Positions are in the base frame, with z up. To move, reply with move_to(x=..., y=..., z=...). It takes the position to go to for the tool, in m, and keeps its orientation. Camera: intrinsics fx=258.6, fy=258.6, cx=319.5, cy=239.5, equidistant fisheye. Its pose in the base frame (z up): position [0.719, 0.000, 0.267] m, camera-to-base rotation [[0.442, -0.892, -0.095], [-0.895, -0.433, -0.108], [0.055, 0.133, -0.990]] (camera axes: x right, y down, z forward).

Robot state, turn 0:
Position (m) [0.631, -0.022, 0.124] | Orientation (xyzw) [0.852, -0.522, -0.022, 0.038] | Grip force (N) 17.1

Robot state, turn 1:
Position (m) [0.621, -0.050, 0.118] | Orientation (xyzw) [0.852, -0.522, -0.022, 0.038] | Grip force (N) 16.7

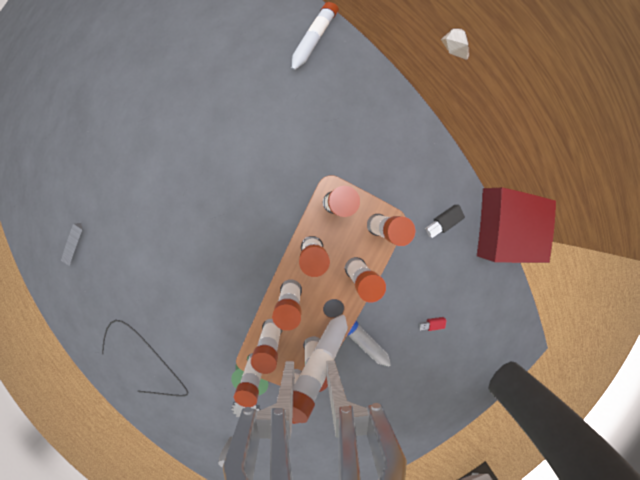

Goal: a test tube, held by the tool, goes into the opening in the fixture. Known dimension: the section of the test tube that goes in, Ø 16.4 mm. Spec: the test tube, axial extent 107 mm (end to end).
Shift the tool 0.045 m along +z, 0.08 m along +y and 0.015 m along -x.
move_to(x=0.606, y=0.030, z=0.163)
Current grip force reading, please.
16.7 N
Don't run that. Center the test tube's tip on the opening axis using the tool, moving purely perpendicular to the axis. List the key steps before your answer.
Now at [0.621, -0.050, 0.118]
Move by [0.000, 0.008, 0.000]
x: 0.621 + 0.000 = 0.621
y: -0.050 + 0.008 = -0.042
z: 0.118 + 0.000 = 0.118
So: move_to(x=0.621, y=-0.042, z=0.118)
